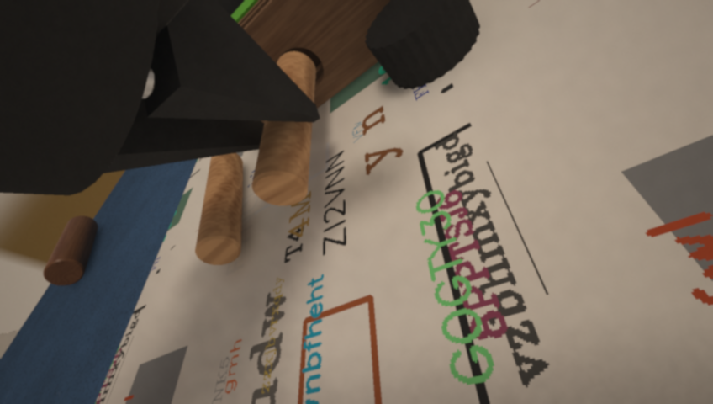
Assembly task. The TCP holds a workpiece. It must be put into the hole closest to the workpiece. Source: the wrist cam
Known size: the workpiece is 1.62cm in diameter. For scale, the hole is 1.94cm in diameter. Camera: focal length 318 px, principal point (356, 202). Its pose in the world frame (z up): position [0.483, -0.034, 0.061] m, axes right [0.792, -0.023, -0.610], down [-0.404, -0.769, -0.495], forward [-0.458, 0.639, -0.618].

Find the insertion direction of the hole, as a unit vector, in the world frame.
[-0.05, 1.00, 0.00]
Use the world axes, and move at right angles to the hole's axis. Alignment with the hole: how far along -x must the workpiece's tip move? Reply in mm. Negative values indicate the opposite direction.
0
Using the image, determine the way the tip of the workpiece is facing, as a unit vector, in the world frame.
[0.02, 1.00, 0.05]
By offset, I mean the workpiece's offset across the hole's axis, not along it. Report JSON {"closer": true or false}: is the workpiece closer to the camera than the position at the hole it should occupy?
{"closer": true}
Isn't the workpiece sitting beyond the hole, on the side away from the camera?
No
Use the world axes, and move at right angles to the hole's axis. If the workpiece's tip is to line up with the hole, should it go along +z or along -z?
-z
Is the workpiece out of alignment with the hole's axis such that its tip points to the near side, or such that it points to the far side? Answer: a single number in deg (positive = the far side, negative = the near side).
-5
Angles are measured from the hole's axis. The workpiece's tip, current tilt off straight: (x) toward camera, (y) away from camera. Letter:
x
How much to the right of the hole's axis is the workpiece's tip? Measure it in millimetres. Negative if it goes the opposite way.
-2
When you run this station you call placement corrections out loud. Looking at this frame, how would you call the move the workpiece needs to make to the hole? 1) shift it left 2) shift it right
2
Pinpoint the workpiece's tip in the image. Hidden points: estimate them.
(296, 69)
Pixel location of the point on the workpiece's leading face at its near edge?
(298, 53)
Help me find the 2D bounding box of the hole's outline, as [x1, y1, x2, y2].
[277, 47, 323, 91]
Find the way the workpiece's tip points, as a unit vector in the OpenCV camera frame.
[-0.04, -0.80, 0.60]
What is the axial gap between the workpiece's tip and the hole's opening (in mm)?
2 mm
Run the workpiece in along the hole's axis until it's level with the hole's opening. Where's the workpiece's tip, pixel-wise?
(296, 67)
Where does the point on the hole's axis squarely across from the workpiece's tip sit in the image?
(300, 72)
